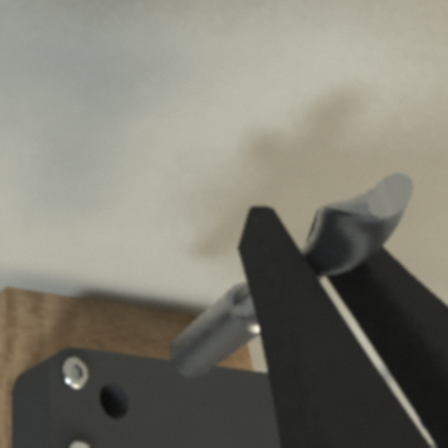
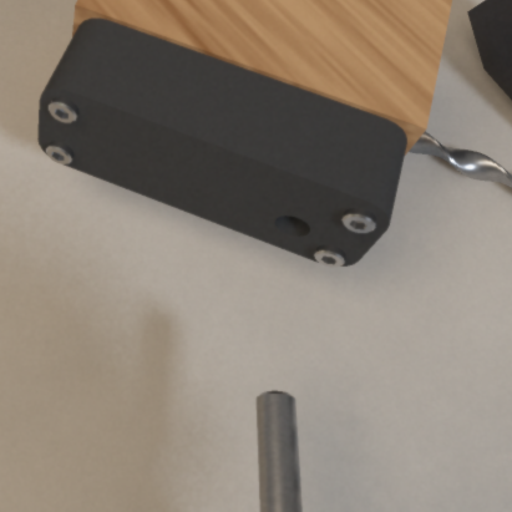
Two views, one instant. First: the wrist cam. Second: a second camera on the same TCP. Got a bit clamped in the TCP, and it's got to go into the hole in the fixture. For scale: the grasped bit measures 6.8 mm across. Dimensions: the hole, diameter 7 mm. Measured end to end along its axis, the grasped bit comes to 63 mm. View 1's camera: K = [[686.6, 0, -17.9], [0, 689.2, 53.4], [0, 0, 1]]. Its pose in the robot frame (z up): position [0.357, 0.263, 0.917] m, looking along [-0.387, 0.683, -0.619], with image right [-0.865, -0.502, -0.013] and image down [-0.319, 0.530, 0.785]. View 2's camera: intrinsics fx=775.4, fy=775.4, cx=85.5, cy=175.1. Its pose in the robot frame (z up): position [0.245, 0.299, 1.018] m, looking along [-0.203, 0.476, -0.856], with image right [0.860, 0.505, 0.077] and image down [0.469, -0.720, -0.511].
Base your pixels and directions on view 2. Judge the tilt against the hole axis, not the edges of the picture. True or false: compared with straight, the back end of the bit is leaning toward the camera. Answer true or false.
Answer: false
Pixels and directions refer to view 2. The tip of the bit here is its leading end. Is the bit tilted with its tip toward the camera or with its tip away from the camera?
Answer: It's tilted 2° with its tip toward the camera.
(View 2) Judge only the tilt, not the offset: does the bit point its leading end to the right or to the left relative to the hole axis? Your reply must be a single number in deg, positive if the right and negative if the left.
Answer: -17
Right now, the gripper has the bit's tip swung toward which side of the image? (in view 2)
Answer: Left
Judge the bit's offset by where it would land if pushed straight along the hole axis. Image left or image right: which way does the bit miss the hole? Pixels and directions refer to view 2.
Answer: Image right
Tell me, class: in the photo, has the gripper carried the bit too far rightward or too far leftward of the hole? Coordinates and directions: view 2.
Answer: It has carried it too far rightward.
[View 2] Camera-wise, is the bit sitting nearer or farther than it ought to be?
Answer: farther
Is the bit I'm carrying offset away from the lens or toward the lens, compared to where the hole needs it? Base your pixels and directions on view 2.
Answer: It's offset away from the lens.
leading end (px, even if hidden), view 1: [187, 357]
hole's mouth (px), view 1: [114, 400]
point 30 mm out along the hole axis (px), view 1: [199, 366]
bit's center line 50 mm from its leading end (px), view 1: [326, 246]
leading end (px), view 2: [275, 395]
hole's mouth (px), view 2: [292, 226]
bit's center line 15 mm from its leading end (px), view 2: [279, 485]
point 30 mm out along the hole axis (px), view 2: [252, 362]
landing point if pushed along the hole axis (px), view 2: [318, 236]
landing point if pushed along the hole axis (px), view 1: [91, 398]
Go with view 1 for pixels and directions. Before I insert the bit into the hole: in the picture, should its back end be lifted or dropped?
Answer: Dropped
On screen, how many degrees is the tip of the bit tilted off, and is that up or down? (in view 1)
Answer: 5°, down
